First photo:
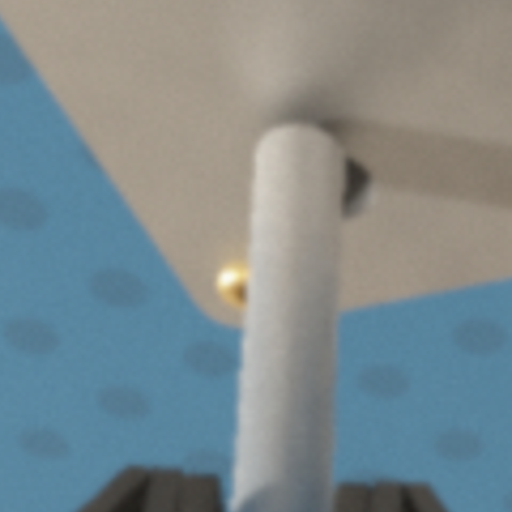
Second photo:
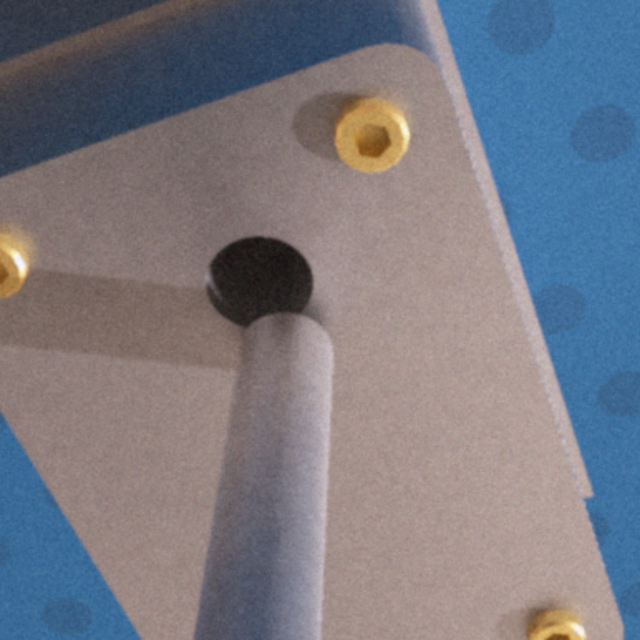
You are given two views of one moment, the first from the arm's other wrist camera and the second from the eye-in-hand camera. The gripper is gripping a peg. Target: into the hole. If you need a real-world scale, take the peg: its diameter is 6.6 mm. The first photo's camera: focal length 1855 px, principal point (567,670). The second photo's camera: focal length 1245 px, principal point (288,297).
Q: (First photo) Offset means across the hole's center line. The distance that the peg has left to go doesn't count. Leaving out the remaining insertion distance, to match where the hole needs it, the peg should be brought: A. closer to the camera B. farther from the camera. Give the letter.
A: B
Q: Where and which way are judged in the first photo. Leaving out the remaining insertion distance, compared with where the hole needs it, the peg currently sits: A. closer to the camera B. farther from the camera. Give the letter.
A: A
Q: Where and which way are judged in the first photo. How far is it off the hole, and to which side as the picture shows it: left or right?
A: 2 mm to the left
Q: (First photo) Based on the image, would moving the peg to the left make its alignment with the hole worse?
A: Yes
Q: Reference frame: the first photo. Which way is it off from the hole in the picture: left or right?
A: Left
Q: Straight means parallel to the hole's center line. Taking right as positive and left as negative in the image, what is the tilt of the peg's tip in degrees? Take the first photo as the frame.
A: -4°
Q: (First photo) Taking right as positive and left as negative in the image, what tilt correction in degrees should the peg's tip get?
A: 4°
